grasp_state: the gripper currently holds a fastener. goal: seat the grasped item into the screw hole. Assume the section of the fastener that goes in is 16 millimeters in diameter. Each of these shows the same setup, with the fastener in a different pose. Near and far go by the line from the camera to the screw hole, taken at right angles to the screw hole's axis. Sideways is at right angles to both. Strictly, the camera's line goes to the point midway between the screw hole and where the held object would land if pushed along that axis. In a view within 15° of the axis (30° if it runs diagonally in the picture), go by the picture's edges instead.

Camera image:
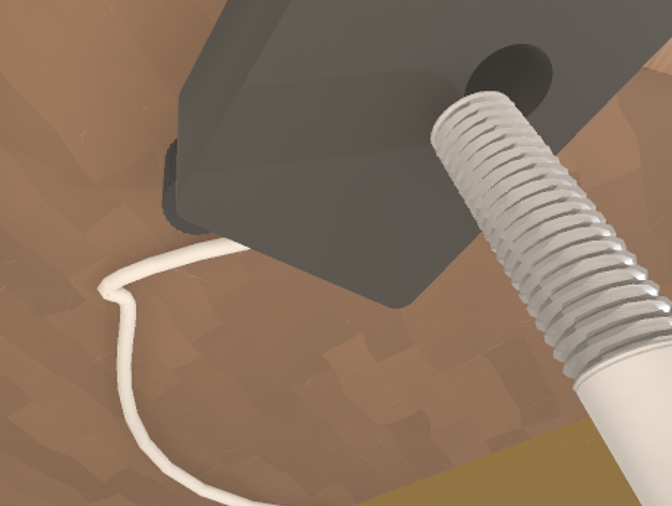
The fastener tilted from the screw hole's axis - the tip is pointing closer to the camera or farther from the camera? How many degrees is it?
closer, 13 deg
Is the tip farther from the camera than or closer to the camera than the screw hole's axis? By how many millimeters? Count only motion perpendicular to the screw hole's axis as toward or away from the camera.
closer, 4 mm
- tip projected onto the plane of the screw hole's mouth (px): (458, 112)
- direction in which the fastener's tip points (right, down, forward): [-0.13, -0.77, 0.63]

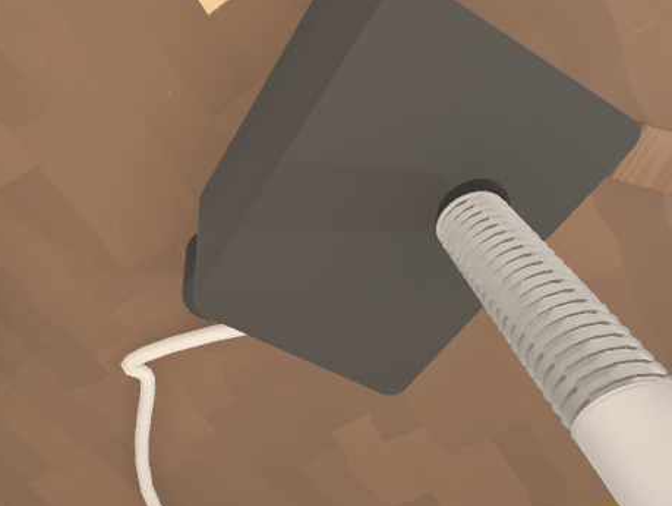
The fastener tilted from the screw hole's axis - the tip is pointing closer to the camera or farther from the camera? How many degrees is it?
closer, 7 deg
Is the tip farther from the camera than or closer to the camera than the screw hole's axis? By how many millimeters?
closer, 4 mm
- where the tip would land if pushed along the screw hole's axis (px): (457, 206)
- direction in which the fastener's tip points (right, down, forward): [-0.05, -0.58, 0.81]

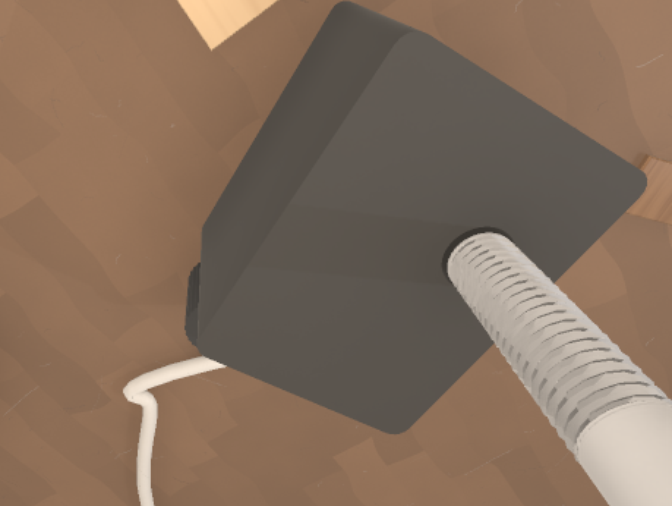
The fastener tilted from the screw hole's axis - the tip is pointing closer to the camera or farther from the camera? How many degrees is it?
0 deg
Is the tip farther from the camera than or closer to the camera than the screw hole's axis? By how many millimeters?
0 mm
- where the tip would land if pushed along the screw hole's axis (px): (478, 259)
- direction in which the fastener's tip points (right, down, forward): [0.00, -0.48, 0.88]

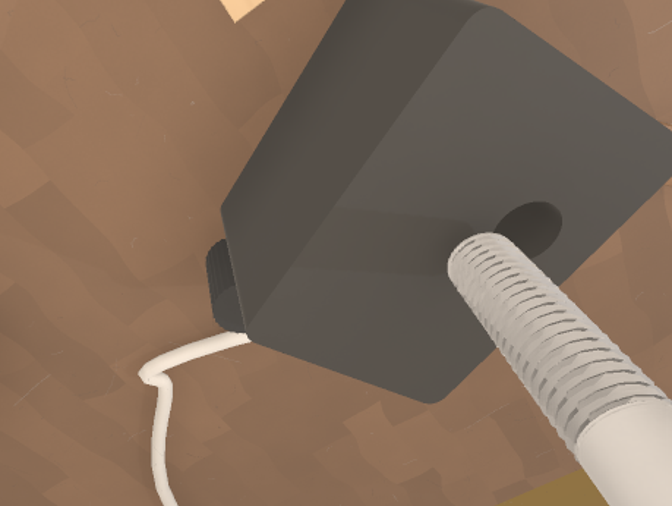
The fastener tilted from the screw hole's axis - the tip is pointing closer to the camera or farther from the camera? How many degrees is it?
farther, 6 deg
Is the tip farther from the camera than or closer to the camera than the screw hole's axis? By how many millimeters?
closer, 7 mm
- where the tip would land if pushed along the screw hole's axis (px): (470, 250)
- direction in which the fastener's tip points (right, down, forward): [0.00, -0.48, 0.88]

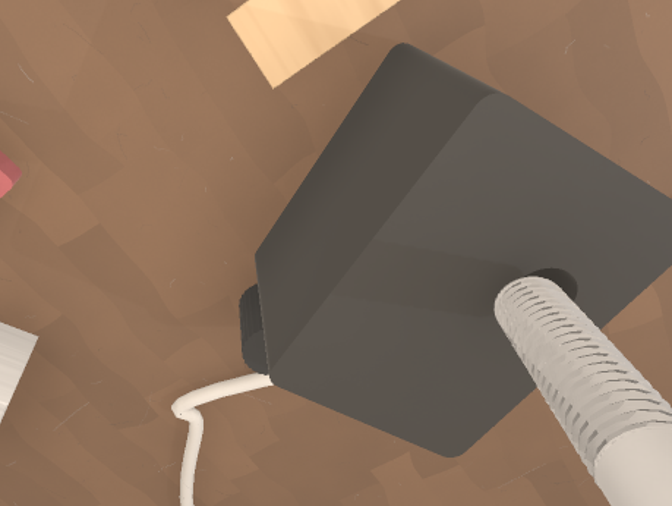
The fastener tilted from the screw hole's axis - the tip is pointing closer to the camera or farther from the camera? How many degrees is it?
farther, 11 deg
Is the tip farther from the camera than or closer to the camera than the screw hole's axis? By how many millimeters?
closer, 5 mm
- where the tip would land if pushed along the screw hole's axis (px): (519, 294)
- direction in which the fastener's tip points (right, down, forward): [0.17, -0.37, 0.91]

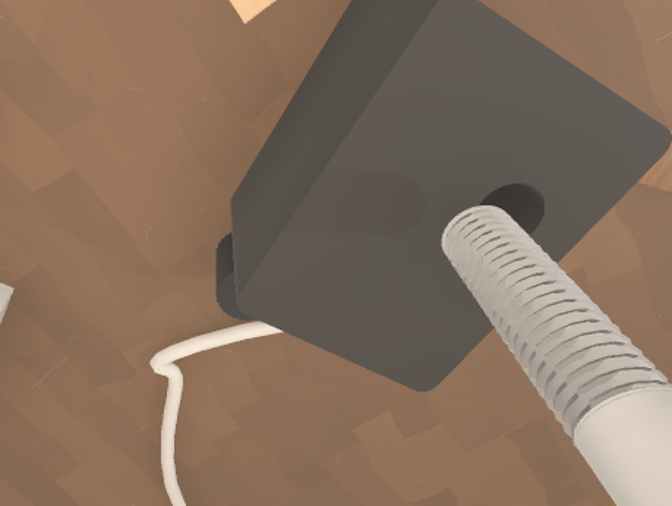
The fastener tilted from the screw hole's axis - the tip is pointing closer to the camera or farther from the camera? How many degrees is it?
closer, 4 deg
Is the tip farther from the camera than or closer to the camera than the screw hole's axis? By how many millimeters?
closer, 11 mm
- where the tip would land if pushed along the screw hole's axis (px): (455, 211)
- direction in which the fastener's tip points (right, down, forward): [-0.03, -0.55, 0.84]
